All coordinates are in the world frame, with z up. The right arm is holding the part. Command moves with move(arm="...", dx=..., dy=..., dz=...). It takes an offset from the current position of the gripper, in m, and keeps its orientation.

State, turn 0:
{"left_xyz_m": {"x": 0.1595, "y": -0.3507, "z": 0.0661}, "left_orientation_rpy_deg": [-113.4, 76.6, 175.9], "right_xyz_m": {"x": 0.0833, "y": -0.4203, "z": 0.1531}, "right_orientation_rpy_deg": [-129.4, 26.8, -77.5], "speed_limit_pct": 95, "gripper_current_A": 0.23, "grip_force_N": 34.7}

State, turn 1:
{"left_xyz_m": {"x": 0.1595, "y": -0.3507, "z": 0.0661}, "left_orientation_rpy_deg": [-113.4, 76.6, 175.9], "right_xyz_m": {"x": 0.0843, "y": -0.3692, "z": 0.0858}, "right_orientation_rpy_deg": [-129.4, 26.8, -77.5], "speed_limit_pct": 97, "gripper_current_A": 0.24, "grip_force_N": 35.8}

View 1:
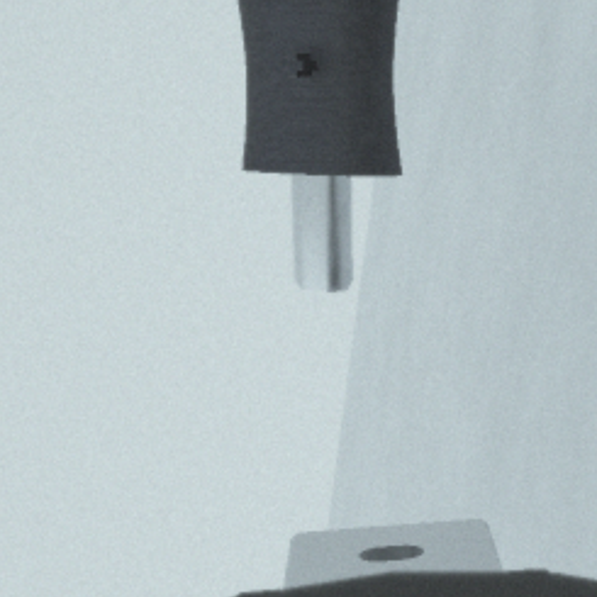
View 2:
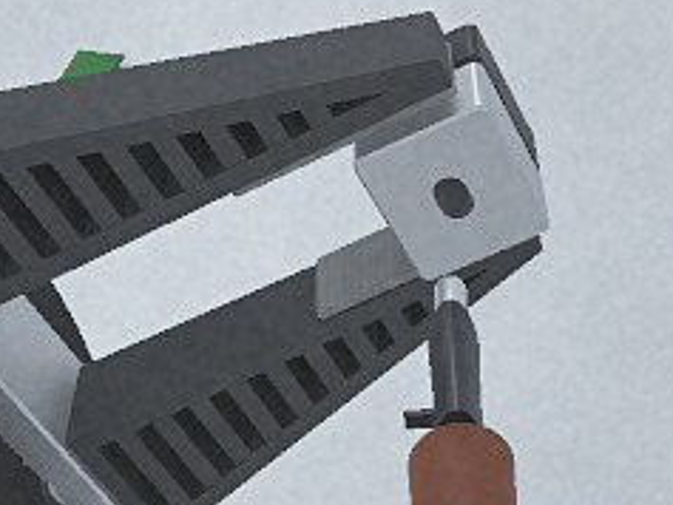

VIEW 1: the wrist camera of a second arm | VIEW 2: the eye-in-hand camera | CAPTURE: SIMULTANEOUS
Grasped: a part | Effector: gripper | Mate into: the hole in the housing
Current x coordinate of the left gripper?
0.1595
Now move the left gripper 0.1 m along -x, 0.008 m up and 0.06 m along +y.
move(arm="left", dx=-0.1000, dy=0.0600, dz=0.0080)
